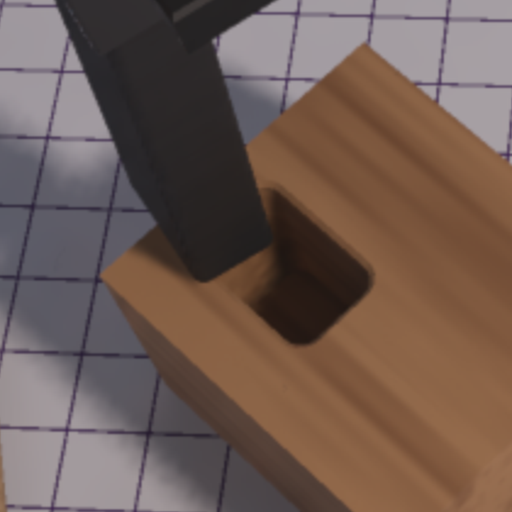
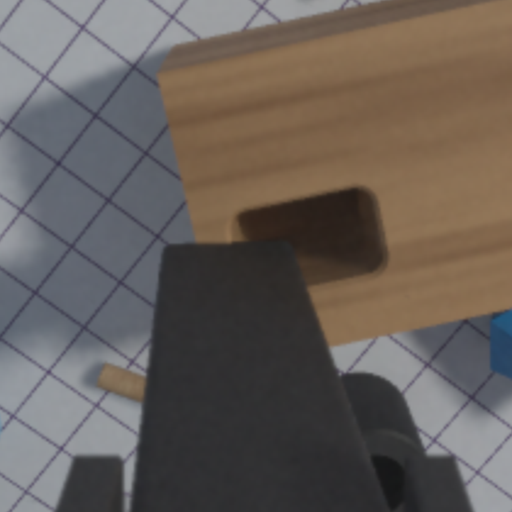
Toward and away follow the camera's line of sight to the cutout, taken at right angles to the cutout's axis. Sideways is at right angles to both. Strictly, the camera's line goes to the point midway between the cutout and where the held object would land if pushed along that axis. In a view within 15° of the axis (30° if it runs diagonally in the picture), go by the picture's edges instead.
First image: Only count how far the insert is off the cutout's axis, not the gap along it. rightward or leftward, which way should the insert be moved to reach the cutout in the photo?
rightward

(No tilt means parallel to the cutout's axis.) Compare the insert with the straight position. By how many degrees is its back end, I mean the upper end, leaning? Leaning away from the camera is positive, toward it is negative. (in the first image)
-2°

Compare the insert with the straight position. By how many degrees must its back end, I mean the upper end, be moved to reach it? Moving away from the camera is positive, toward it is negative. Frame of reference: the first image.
+2°

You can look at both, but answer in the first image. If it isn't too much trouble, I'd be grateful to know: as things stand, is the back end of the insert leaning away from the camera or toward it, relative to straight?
Toward

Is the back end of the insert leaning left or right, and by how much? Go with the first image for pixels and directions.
Right, 3°

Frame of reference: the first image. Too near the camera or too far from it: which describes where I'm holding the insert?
Too far from it.

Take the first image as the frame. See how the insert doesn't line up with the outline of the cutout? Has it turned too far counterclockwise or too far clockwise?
clockwise

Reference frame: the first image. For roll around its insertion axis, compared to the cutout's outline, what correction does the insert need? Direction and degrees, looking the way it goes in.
Counterclockwise 12°

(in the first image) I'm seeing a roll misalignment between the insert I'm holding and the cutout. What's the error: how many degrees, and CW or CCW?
12° CW
